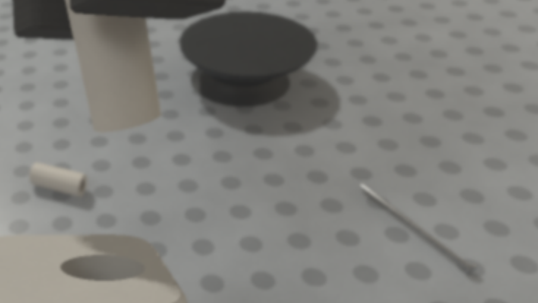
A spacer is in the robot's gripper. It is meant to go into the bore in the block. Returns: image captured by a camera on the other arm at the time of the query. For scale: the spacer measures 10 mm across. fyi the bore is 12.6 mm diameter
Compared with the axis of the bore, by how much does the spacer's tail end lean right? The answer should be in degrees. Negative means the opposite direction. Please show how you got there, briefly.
Tip at (127, 121)
10 mm back along its center line: (113, 49)
If it were straight, that would be at (129, 47)
The difference has a component of 15.9 px left
At about 7.19 px/mm, that's 15.9 / 7.19 = 2.2 mm
Its tail end leans asin(2.2 / 10) = 13° that way, so its tip points right
=> -13
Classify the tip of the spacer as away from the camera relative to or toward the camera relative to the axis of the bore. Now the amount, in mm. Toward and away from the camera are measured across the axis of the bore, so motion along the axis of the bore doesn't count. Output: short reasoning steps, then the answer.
Tip at (127, 121), bore at (102, 266)
Gap along the axis ≈ 20.5 mm
Pushed straight in, it lands at (122, 254)
Its miss has a component of 12.6 px away from the camera
Scale that way ≈ 1.93 px/mm
Offset = 12.6 / 1.93 = 6.5 mm
=> Away, 6.5 mm
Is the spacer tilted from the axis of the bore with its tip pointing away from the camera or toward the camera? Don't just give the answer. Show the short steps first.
If it were straight, the spacer would be seen about 87° from end-on
It's seen about 79° from end-on
Its tail end leans 87 - 79 = 8° toward the camera, so its tip points away from the camera
=> Away
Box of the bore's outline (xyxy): [60, 254, 145, 280]
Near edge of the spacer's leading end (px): (128, 128)
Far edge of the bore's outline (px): (103, 254)
